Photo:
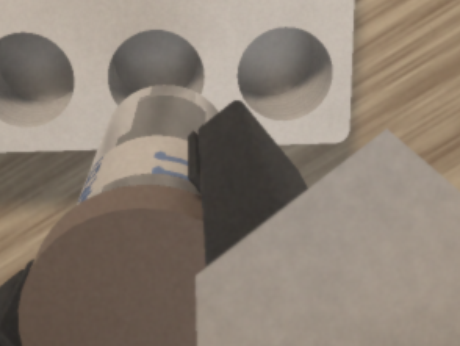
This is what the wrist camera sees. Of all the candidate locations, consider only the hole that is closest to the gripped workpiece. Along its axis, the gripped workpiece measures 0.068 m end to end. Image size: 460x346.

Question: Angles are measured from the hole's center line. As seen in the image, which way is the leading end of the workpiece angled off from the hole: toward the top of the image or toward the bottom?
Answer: top

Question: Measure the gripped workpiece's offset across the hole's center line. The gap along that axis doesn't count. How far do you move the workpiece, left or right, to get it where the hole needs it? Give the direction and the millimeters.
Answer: 2.2 mm left

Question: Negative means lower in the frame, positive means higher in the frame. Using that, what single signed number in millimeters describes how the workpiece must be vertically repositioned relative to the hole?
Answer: +3.3 mm

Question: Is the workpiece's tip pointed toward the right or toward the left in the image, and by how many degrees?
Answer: Toward the right, 3°
